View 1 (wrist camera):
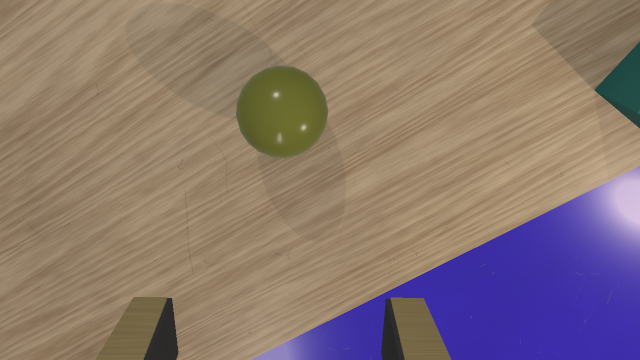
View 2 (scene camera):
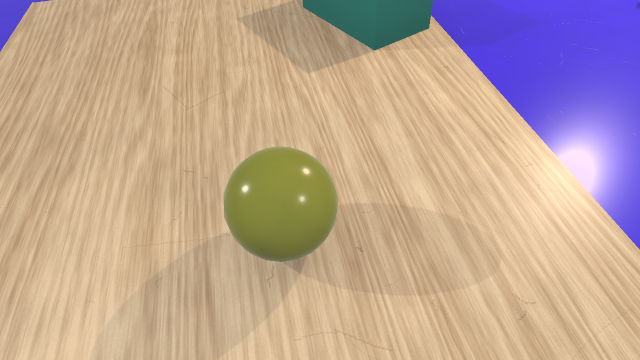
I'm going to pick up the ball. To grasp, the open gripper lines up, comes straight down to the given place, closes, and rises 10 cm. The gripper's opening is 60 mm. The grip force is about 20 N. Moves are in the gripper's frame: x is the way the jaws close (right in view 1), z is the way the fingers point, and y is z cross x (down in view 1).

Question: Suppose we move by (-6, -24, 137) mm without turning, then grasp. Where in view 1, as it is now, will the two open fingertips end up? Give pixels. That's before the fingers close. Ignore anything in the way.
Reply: (219, 107) and (338, 109)

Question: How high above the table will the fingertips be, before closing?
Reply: 22 mm

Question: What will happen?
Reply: It's held firmly, and lifts cleanly.
